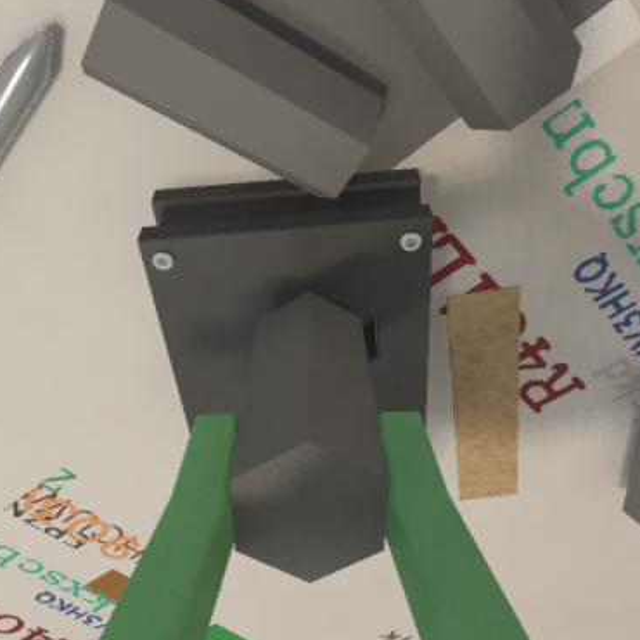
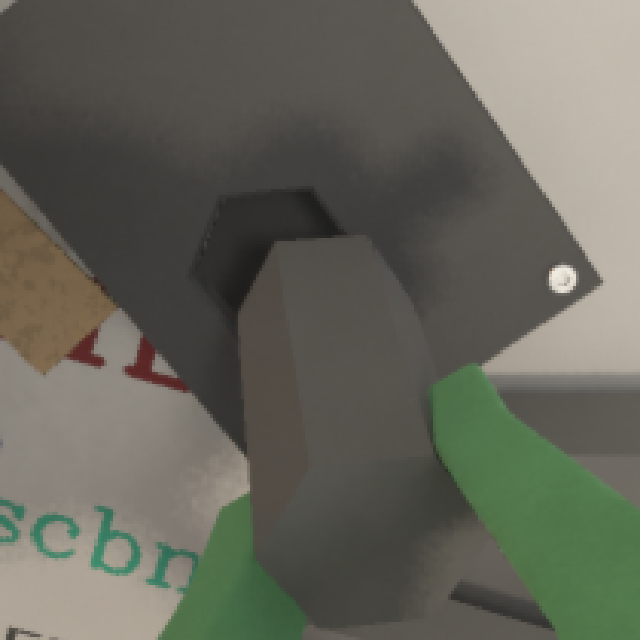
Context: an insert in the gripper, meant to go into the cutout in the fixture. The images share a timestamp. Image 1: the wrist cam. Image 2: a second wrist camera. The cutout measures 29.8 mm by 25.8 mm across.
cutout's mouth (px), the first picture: [330, 341]
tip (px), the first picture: [309, 345]
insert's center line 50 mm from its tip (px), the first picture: [309, 469]
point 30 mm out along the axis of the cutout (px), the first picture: [335, 423]
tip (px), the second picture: [325, 307]
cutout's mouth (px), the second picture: [276, 268]
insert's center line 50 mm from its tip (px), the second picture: [362, 485]
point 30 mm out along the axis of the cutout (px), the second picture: [258, 319]
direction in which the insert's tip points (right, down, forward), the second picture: [-0.13, -0.52, 0.85]
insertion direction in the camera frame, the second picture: [0.01, -0.34, 0.94]
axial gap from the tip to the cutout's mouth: 11.1 mm
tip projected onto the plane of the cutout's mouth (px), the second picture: [328, 289]
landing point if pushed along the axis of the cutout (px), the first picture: [309, 318]

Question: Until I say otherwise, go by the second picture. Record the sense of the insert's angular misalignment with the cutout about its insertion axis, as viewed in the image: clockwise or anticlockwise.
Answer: clockwise

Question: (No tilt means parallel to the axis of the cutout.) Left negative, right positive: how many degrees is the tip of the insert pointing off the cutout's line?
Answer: -10.6°

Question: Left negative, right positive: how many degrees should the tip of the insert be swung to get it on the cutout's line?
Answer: 10.6°

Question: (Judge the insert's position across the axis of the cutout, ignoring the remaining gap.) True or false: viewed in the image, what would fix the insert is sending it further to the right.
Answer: False

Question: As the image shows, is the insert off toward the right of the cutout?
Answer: Yes

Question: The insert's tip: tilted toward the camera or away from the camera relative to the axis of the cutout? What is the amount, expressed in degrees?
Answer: toward, 8.8°

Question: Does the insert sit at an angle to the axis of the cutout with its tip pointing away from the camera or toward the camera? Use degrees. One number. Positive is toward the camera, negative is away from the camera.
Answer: 8.8
